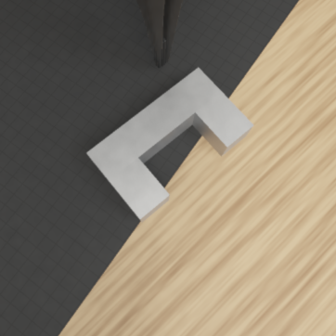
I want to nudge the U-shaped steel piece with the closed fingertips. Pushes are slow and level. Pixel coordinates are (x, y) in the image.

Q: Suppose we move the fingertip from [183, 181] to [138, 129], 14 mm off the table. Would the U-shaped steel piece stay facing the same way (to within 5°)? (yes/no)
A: no
